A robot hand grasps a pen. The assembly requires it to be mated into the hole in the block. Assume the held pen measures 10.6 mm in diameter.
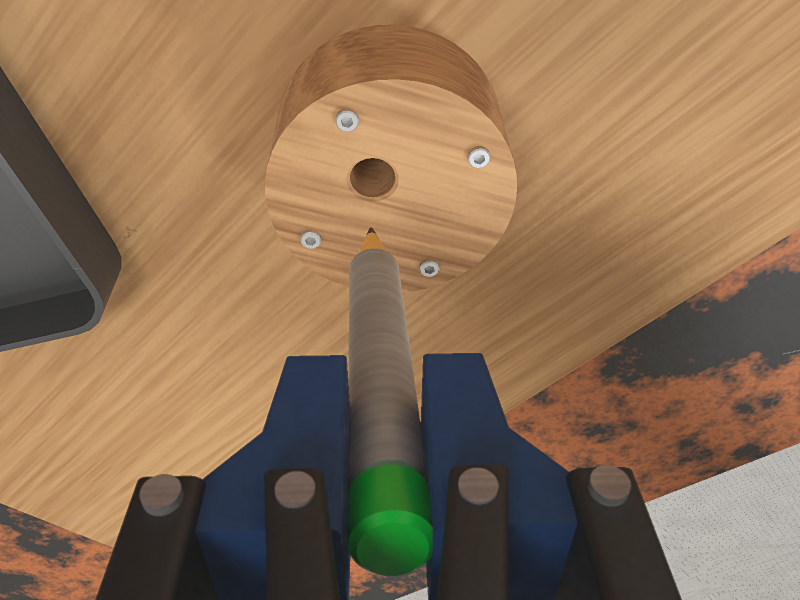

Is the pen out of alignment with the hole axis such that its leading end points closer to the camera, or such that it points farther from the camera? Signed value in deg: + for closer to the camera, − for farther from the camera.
-14
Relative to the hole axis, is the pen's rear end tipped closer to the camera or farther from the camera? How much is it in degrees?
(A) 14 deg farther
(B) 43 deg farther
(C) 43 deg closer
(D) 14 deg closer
D
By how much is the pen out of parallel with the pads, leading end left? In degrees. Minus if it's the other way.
2
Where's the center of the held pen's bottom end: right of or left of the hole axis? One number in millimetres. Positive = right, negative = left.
-0.3
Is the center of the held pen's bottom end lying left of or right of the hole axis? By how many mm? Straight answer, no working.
Left, 0.3 mm
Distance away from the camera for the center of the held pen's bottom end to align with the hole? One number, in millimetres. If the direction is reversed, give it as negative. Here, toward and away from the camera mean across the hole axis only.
0.4
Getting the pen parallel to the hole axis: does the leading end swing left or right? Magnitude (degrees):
Right, 2 deg
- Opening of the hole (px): [372, 179]
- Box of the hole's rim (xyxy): [349, 159, 395, 198]
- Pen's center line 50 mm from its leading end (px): [378, 334]
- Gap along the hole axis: 22.7 mm
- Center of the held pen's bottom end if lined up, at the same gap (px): [372, 230]
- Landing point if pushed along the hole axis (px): [371, 178]
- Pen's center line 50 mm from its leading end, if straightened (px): [370, 385]
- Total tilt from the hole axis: 14 deg
